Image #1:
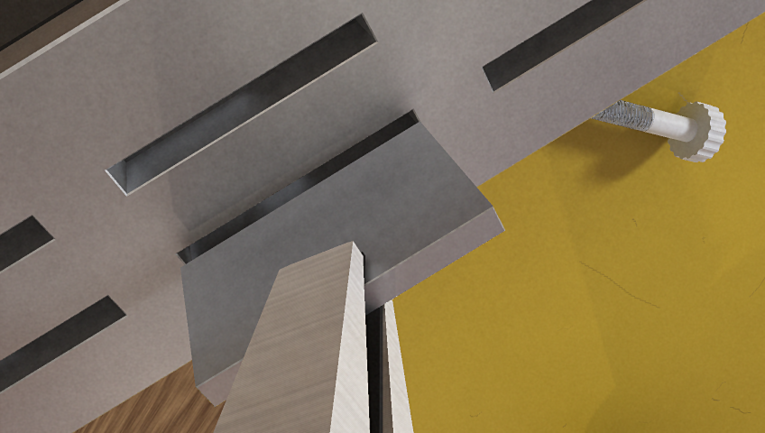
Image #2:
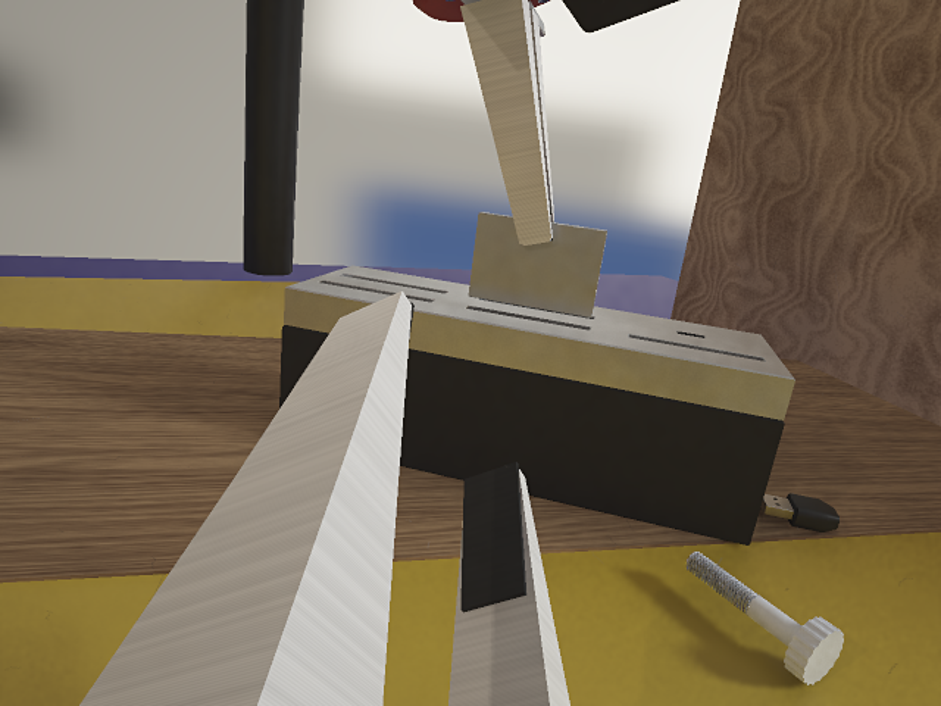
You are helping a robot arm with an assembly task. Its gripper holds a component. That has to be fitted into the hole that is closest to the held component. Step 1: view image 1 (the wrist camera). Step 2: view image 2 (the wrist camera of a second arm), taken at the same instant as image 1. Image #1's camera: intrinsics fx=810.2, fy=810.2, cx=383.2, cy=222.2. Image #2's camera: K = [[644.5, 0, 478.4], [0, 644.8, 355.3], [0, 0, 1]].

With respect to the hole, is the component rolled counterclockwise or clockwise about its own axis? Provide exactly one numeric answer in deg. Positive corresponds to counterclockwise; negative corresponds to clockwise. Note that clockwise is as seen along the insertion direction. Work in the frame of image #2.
0
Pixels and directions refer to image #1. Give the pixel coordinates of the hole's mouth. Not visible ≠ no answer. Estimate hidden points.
(302, 193)
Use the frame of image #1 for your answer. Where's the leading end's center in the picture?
(306, 204)
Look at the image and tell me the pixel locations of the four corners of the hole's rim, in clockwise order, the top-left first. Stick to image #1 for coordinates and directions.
(177, 254), (412, 110), (425, 133), (194, 274)
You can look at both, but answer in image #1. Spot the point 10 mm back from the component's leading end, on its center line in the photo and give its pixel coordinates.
(317, 228)
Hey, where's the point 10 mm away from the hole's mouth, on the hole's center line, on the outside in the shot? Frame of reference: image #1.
(312, 216)
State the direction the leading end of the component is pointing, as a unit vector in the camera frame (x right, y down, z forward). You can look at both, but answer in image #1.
[-0.28, -0.47, 0.84]
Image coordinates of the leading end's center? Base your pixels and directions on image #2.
(529, 305)
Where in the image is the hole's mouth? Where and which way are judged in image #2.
(527, 317)
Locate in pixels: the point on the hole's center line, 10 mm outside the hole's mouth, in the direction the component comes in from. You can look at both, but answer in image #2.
(531, 295)
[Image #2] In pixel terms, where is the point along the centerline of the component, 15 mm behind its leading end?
(534, 272)
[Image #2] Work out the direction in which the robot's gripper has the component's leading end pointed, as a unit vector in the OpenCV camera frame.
[-0.12, 0.95, 0.29]
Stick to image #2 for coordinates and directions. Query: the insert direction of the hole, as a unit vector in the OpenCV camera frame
[-0.12, 0.95, 0.30]
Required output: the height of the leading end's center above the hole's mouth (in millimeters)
5.3
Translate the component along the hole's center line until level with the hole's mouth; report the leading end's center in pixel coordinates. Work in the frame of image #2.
(527, 317)
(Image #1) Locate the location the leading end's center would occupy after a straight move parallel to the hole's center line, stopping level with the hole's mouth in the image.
(301, 192)
